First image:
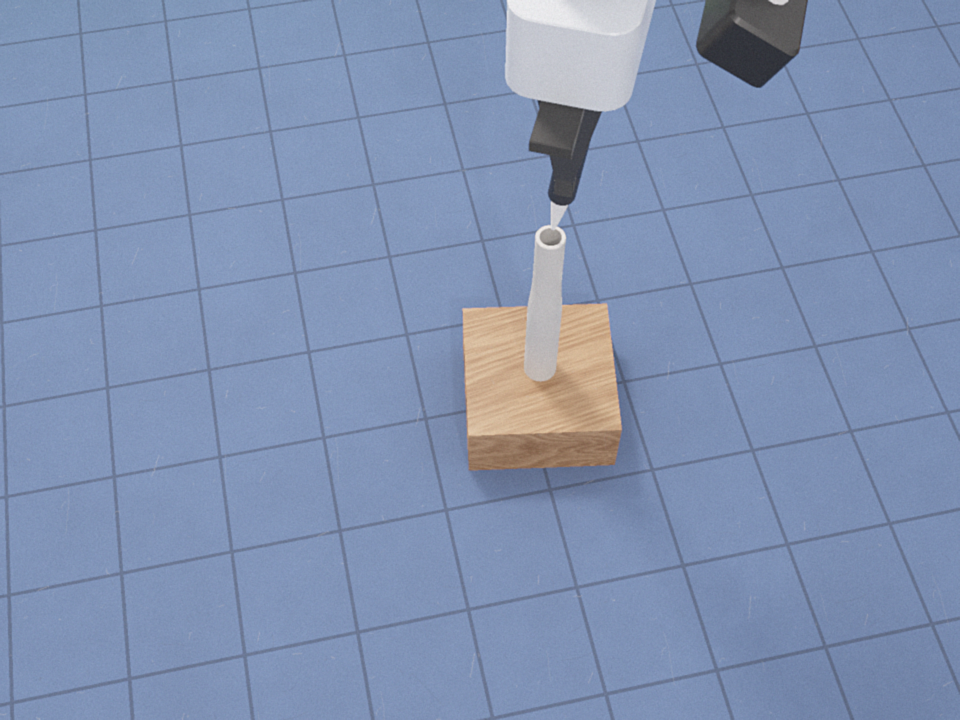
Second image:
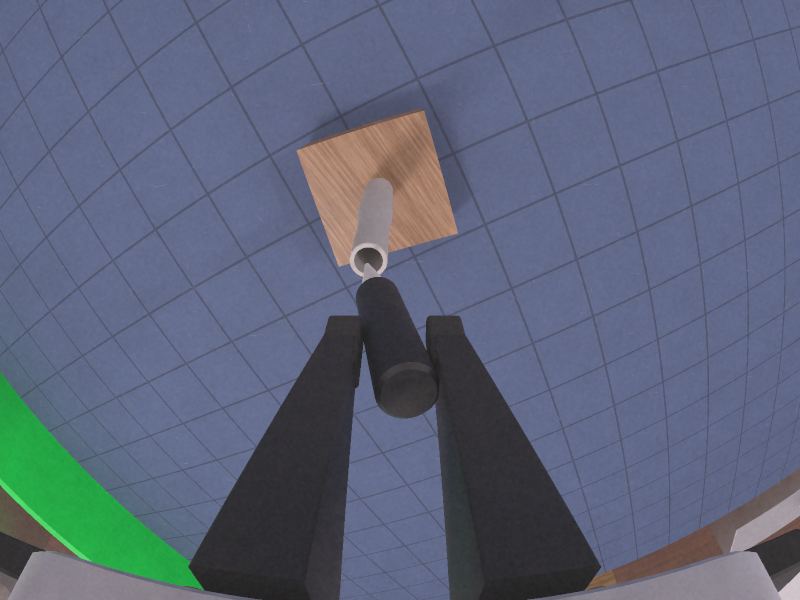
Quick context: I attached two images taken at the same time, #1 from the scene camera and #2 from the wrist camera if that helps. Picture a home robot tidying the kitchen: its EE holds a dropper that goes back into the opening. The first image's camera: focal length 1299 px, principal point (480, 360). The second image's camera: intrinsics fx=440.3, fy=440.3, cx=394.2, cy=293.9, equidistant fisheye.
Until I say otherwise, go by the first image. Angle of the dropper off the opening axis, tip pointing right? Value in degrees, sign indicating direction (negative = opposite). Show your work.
Tip at (553, 228)
20 mm back along its center line: (558, 207)
If it were straight, that would be at (555, 201)
The difference has a component of 3.3 px right
At about 2.17 px/mm, that's 3.3 / 2.17 = 1.5 mm
Its rear end leans asin(1.5 / 20) = 4° that way, so its tip points left
Final answer: -4

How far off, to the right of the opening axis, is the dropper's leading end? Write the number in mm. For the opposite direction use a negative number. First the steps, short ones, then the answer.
Tip at (553, 228), opening at (550, 237)
Gap along the axis ≈ 6.9 mm
Pushed straight in, it lands at (552, 237)
Its miss has a component of 1.9 px right
Scale that way ≈ 2.08 px/mm
Offset = 1.9 / 2.08 = 0.9 mm
Final answer: +0.9

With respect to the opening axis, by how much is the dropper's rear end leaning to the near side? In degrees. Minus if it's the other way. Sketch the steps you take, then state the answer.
Tip at (553, 228)
20 mm back along its center line: (558, 207)
If it were straight, that would be at (555, 201)
The difference has a component of 5.5 px to the near side
At about 1.69 px/mm, that's 5.5 / 1.69 = 3.3 mm
Its rear end leans asin(3.3 / 20) = 9° that way, so its tip points to the far side
Final answer: +9
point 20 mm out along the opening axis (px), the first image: (552, 210)
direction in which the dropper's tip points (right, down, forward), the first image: [-0.06, 0.38, 0.92]
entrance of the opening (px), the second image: (368, 260)
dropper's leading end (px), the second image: (367, 265)
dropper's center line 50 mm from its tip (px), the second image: (384, 319)
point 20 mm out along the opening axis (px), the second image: (365, 282)
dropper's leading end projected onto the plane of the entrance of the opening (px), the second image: (368, 258)
